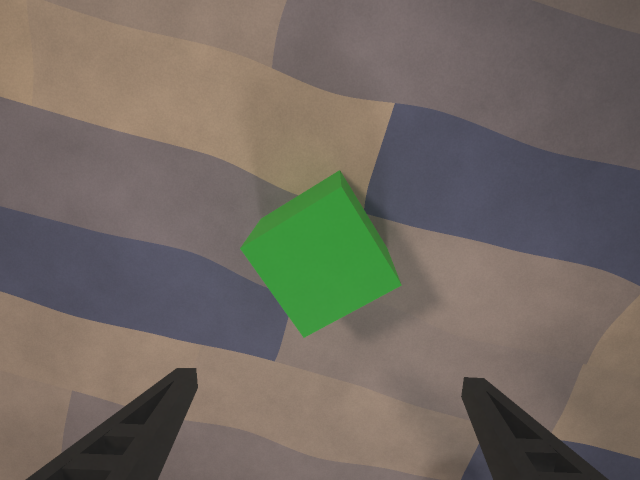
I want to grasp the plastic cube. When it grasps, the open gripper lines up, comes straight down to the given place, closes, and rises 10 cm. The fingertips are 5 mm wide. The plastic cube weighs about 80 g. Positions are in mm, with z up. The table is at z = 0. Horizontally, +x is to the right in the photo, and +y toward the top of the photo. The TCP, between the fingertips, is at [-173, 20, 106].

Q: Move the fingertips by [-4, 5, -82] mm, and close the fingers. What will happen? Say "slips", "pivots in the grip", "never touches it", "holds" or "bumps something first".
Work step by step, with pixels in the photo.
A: Open fingertips: [249, 248] and [396, 251]
Their height above the table: 25 mm
Way in: clear.
The fingers overlap it by 20 mm from their tips.
Width at the pads: 58 mm
Once gripped, the pads press on it about 20° from head-on.
Weight: about 80 g
Center of mass: [323, 248], 0 mm horizontally from the middle of where it's gripped
The pads can hold that.
Answer: holds

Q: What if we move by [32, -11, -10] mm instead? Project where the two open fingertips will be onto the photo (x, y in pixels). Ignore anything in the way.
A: [331, 390] and [570, 399]

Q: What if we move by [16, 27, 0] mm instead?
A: [259, 272] and [553, 280]
